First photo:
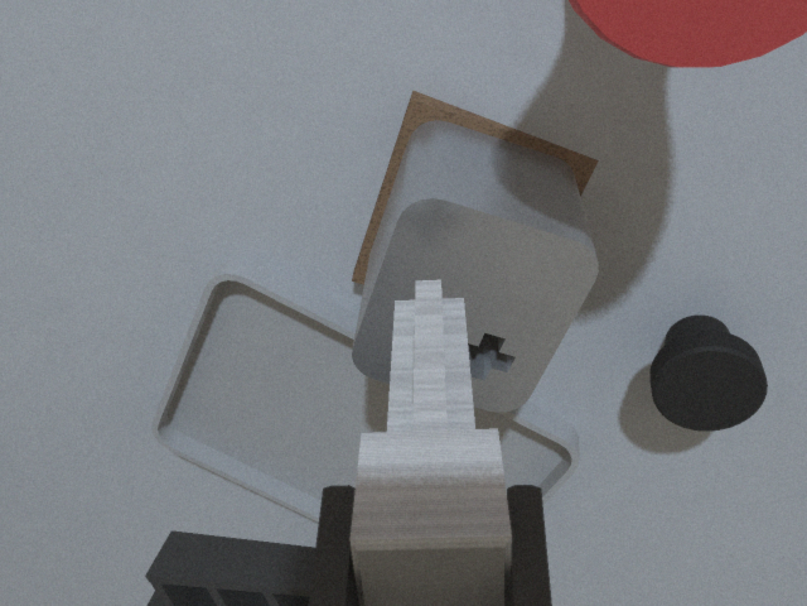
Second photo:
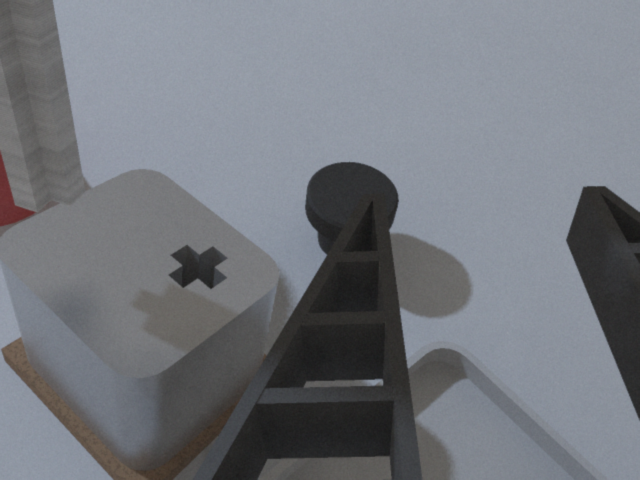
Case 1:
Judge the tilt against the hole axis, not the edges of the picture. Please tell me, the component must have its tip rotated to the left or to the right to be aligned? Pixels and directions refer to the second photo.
To the left.
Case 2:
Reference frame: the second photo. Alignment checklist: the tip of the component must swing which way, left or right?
left
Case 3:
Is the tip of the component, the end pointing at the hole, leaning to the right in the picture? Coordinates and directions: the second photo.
Yes
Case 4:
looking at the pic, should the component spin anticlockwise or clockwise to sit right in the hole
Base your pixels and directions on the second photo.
clockwise
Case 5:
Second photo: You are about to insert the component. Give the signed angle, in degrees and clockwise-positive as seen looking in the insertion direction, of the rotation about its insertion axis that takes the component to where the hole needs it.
+21.0°
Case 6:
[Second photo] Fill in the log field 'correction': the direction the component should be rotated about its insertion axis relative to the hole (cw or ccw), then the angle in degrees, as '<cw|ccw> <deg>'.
cw 21.0
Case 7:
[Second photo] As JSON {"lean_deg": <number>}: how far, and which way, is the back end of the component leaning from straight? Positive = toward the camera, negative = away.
{"lean_deg": -4.4}
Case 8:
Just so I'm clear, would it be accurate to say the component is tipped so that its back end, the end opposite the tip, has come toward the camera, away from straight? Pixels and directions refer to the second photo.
No
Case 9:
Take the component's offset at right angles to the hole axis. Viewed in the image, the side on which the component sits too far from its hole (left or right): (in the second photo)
Left
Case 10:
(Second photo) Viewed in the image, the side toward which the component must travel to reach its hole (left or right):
Right
